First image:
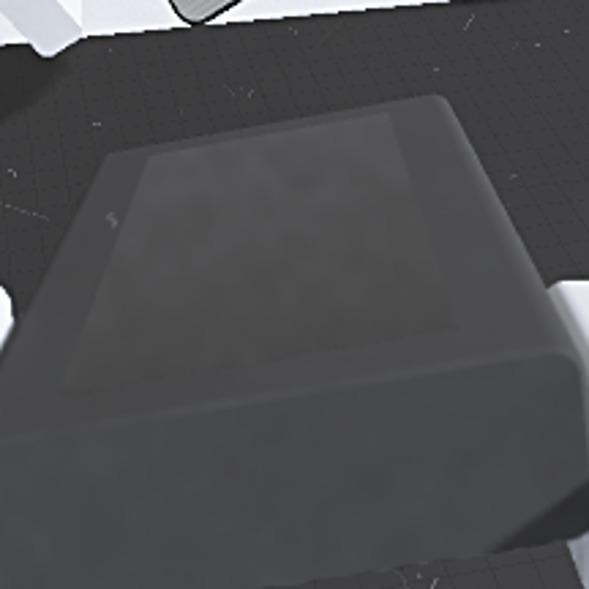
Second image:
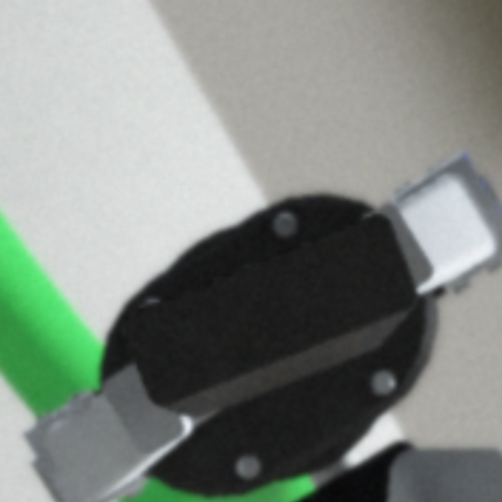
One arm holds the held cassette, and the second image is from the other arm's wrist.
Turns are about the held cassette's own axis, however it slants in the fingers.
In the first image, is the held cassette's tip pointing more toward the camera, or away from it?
away
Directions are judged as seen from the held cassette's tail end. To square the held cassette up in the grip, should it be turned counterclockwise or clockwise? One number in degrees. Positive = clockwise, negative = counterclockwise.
11
